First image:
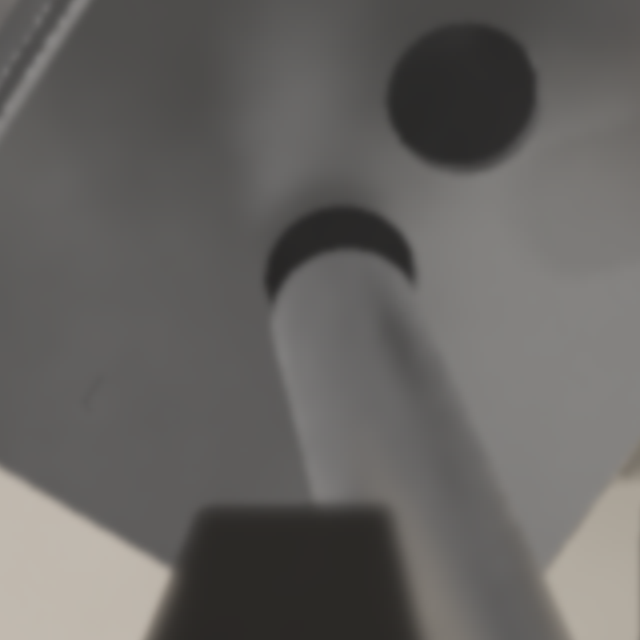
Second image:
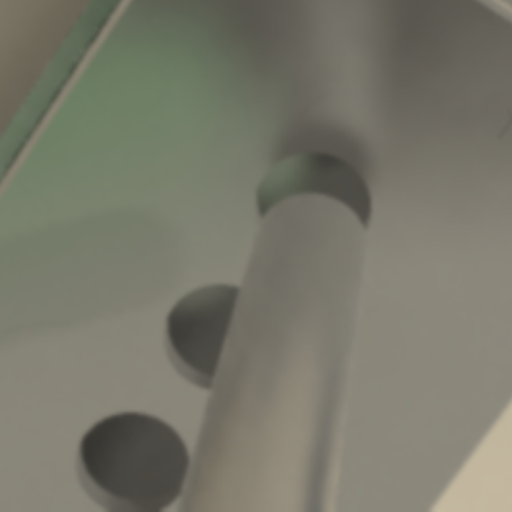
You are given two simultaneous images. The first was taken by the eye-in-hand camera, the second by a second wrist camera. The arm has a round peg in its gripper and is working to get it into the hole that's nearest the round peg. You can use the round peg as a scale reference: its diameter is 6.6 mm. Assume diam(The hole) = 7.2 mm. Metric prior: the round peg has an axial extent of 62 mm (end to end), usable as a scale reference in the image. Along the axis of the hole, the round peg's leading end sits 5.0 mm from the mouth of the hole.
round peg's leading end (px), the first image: [345, 320]
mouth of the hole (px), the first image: [341, 279]
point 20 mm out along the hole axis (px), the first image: [387, 462]
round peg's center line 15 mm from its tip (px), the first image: [396, 464]
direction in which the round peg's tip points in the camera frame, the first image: [-0.04, -0.17, 0.98]
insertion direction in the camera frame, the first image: [0.00, -0.17, 0.99]
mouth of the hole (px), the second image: [312, 208]
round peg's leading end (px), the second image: [311, 246]
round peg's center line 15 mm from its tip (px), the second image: [278, 400]
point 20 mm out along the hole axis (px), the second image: [286, 402]
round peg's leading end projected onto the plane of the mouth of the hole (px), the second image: [316, 206]
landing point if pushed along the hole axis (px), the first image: [336, 282]
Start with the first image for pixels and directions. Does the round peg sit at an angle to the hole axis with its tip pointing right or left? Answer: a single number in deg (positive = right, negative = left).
-2
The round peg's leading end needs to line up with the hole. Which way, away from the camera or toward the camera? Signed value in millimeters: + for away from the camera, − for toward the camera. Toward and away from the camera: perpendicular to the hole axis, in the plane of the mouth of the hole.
-0.1
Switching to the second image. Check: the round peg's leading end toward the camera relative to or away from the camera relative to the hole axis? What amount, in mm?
0.1 mm toward
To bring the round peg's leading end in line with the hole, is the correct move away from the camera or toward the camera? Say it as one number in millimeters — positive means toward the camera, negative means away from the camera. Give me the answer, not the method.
-0.1
